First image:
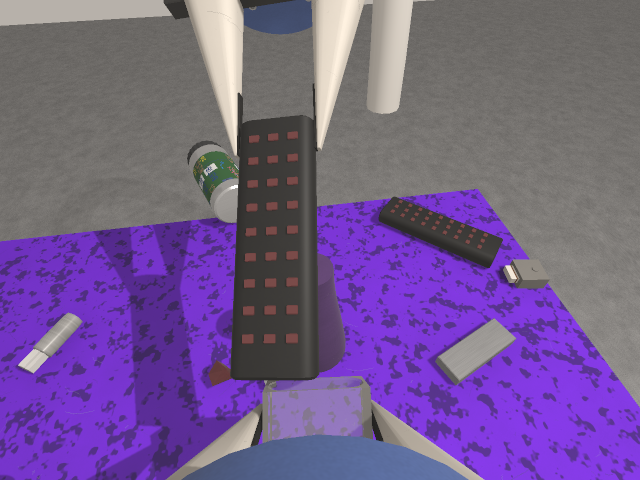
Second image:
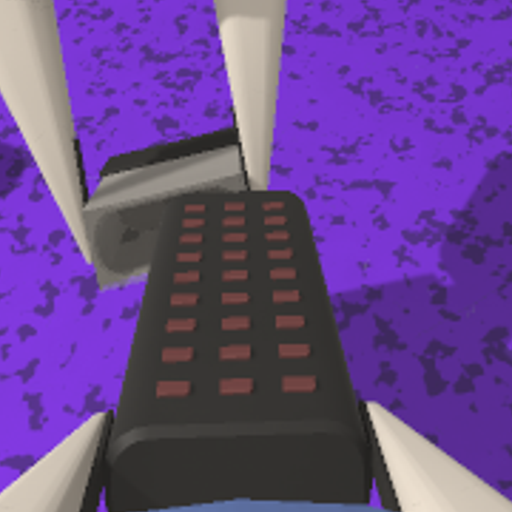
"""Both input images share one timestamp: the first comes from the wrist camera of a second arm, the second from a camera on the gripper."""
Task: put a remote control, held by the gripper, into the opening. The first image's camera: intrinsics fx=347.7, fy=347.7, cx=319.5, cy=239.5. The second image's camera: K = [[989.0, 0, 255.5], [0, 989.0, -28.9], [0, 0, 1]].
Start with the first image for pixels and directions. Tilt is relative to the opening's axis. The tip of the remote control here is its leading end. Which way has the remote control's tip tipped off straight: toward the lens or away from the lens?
Toward the lens, by 4°.
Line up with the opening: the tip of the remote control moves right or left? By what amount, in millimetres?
Right, 18.0 mm
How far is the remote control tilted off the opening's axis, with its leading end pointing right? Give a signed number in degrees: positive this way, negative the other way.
-1
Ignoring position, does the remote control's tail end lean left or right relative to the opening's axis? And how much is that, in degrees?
Right, 1 deg
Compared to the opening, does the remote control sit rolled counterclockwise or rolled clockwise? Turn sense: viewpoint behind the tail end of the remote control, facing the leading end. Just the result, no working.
Clockwise
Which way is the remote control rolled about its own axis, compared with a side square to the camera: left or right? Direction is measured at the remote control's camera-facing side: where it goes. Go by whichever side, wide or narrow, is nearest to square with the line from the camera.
Left
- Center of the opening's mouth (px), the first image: (315, 383)
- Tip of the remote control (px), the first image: (274, 377)
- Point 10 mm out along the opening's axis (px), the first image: (315, 359)
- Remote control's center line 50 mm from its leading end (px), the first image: (276, 266)
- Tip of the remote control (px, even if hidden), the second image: (234, 221)
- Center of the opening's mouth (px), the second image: (170, 232)
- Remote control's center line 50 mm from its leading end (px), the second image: (235, 290)
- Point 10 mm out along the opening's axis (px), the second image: (168, 241)
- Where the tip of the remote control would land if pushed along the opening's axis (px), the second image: (234, 218)
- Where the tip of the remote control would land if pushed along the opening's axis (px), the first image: (274, 385)
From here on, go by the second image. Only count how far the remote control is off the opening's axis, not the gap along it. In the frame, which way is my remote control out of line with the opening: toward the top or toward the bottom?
top
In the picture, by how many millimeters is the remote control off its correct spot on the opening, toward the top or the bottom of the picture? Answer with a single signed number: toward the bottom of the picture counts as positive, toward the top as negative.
-3.6 mm
